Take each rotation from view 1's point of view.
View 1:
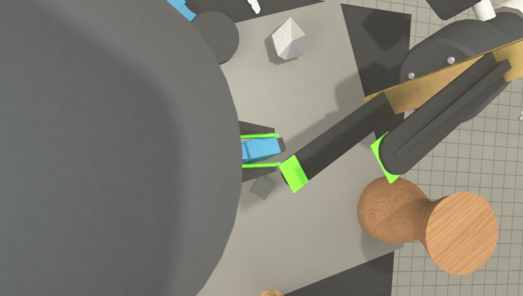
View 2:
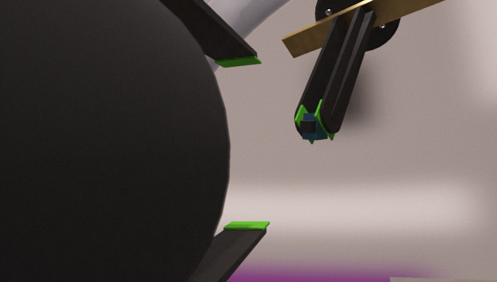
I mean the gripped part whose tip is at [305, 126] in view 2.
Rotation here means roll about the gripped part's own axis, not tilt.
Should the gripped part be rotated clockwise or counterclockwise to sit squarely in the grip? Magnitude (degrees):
clockwise, 14.1 deg
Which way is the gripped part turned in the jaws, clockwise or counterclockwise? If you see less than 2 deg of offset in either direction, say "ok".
counterclockwise
